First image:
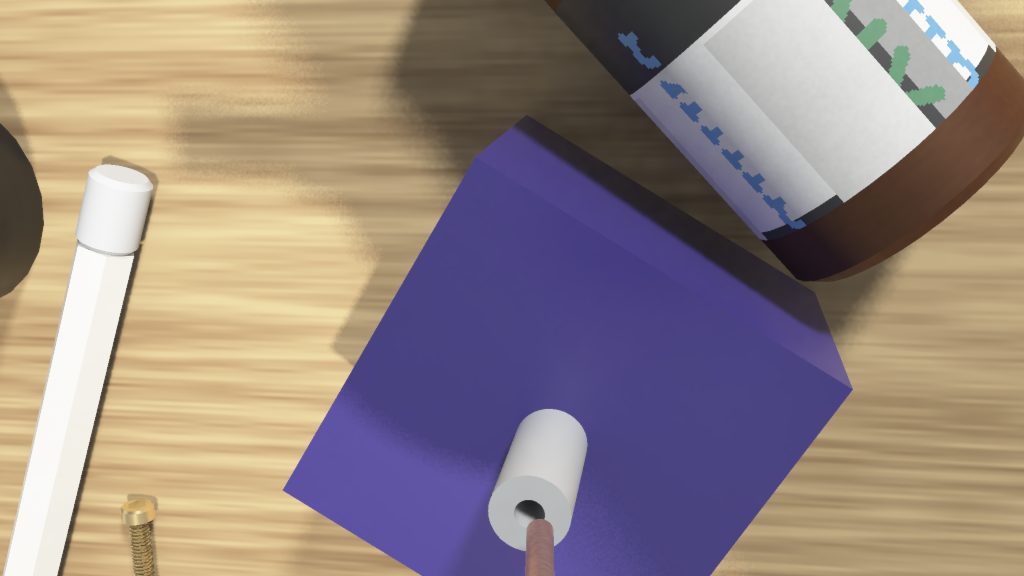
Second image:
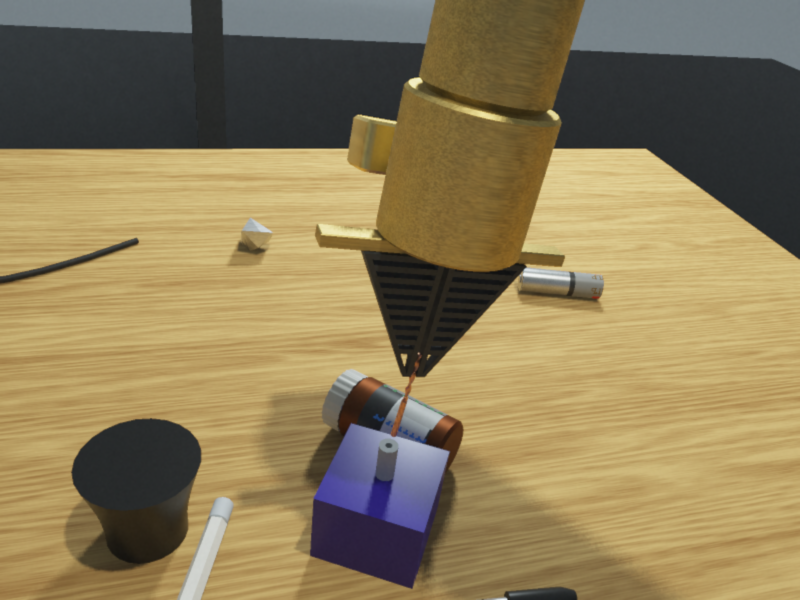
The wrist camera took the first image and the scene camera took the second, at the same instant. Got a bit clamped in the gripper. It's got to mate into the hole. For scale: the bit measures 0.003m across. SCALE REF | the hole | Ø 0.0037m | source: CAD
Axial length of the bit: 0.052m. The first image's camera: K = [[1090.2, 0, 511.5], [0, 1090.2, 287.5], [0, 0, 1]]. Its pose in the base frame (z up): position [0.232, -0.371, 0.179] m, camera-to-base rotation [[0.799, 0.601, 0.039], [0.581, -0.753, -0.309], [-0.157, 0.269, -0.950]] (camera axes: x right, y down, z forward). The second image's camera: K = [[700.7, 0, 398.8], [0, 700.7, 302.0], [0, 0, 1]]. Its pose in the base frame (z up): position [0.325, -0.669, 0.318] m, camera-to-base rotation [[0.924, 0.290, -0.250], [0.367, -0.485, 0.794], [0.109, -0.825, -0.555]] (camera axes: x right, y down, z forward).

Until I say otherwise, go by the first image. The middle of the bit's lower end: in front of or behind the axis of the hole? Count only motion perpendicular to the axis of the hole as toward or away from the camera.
In front
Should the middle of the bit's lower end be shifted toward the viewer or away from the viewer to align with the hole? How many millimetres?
Away, 2 mm
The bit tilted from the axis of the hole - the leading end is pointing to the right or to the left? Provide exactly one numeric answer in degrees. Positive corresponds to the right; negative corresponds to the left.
-7
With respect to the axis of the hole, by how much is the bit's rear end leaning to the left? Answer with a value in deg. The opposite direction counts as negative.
-7
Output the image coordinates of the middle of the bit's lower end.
[540, 529]
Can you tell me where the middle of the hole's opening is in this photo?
[529, 514]
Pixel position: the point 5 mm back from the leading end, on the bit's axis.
[539, 553]
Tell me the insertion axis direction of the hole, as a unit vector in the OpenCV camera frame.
[0.16, -0.27, 0.95]
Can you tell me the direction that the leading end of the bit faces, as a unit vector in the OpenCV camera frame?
[0.03, -0.29, 0.96]
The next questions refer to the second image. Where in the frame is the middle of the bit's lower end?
[393, 435]
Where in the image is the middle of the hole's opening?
[388, 445]
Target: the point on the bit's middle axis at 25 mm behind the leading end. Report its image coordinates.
[405, 397]
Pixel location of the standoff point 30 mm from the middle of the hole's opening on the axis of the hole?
[395, 400]
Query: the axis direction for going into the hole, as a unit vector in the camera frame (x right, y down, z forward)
[-0.11, 0.82, 0.55]
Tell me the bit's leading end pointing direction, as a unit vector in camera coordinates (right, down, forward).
[-0.23, 0.82, 0.53]
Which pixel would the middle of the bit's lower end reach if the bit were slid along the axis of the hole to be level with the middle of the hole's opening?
[392, 443]
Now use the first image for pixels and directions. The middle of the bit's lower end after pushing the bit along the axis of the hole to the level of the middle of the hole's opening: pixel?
[546, 506]
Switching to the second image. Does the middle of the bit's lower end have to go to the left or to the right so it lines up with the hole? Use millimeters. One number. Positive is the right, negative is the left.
-1
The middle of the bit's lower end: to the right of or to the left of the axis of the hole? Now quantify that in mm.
Right, 1 mm
